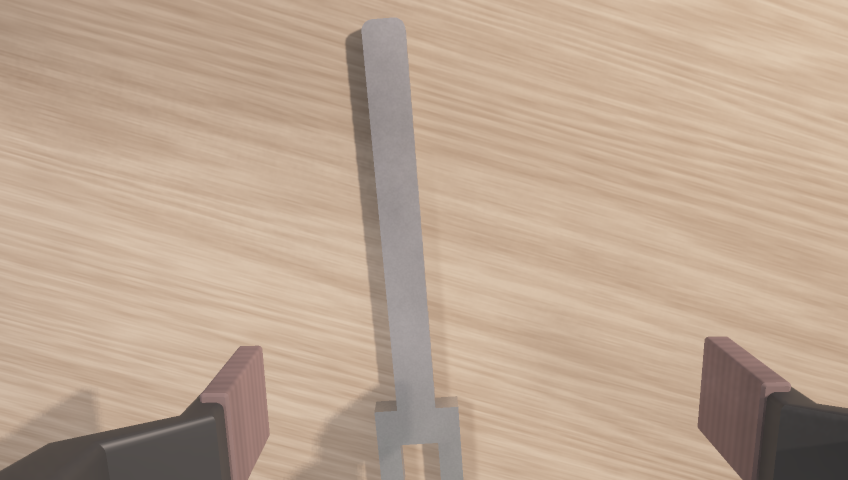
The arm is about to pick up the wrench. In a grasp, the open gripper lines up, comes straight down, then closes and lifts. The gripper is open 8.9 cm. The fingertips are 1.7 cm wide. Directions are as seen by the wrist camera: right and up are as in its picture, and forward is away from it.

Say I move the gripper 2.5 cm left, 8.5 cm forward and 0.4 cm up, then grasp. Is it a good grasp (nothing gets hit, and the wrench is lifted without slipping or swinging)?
No
